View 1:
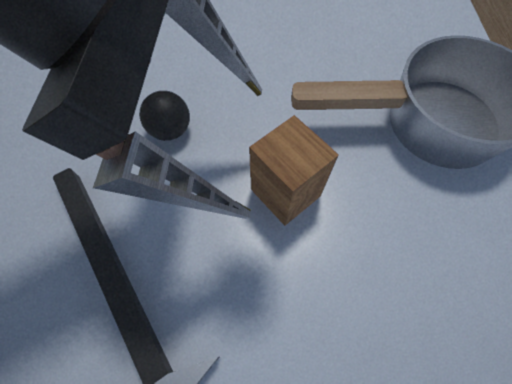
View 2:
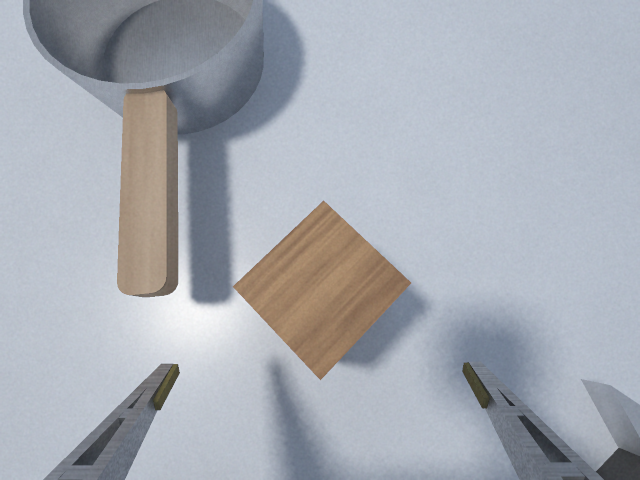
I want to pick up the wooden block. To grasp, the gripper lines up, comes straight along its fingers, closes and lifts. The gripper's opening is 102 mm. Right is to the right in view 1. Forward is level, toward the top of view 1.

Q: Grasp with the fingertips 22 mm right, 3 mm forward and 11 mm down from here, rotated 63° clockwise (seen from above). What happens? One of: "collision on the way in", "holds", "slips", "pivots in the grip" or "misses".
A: holds
